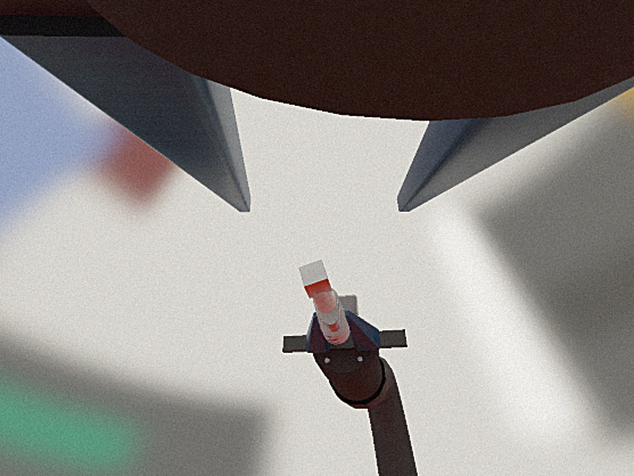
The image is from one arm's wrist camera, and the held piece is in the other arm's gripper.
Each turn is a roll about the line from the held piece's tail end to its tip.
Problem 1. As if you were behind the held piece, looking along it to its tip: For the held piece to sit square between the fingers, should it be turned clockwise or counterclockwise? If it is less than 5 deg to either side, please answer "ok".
counterclockwise
